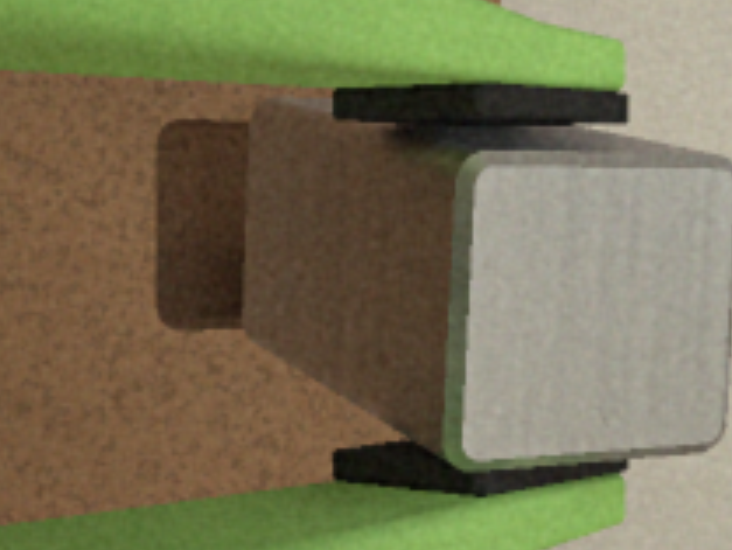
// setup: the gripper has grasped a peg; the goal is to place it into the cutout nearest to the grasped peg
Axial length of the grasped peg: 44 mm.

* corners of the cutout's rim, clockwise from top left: [156, 118], [362, 123], [362, 324], [156, 331]
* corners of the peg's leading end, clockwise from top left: [258, 106], [475, 113], [465, 326], [249, 334]
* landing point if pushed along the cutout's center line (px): [225, 217]
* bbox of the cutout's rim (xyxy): [156, 118, 362, 331]
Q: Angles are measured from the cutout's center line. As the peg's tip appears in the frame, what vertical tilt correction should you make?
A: Tip tilted down
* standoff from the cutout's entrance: 36.2 mm
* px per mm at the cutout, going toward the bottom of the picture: 10.2
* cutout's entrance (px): [262, 224]
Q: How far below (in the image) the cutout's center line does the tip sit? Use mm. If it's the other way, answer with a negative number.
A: -0.6
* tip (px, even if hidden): [365, 220]
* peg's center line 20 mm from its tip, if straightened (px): [467, 222]
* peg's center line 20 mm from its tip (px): [458, 255]
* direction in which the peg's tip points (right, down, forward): [-0.55, -0.12, 0.82]
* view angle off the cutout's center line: 18°
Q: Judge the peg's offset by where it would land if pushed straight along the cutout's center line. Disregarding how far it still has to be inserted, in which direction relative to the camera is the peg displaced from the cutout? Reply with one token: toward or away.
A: toward
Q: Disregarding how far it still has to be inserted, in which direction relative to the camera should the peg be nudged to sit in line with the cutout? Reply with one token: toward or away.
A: away
